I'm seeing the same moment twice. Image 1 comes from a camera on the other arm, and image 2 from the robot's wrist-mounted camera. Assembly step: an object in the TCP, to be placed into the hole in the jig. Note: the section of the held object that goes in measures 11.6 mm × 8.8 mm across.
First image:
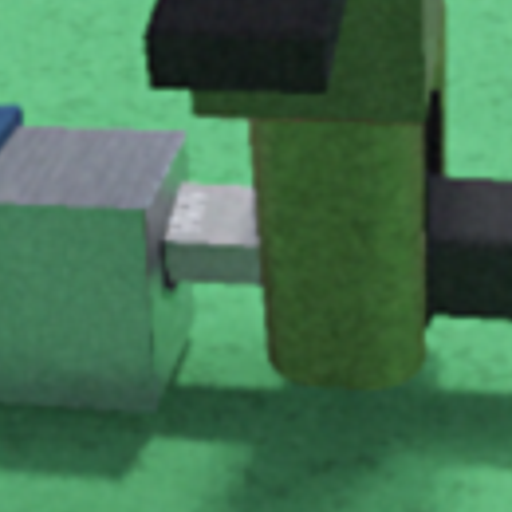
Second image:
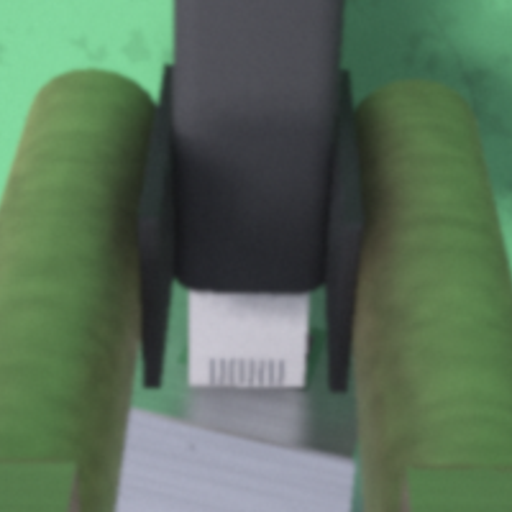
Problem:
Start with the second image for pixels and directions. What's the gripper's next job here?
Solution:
Roll the object 15° clockwise, as seen from its back end. Shift the object 0.7 mm right and 2.8 mm away from the camera. Then guide it straight in.

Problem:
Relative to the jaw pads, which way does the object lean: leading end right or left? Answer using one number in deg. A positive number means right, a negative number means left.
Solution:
0
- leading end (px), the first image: [173, 231]
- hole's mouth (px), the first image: [172, 251]
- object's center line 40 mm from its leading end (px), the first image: [496, 249]
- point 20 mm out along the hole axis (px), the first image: [329, 258]
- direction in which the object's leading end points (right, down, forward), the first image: [-0.97, -0.06, 0.25]
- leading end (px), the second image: [247, 364]
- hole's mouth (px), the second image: [254, 346]
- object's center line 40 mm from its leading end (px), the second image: [258, 31]
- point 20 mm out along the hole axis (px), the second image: [260, 198]
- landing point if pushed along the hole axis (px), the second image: [247, 365]
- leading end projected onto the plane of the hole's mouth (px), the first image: [171, 231]

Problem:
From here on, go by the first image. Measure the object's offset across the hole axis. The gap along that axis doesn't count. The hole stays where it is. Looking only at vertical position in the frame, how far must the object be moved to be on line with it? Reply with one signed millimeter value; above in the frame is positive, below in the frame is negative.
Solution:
-2.6 mm

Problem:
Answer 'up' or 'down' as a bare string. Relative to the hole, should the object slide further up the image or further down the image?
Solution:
down
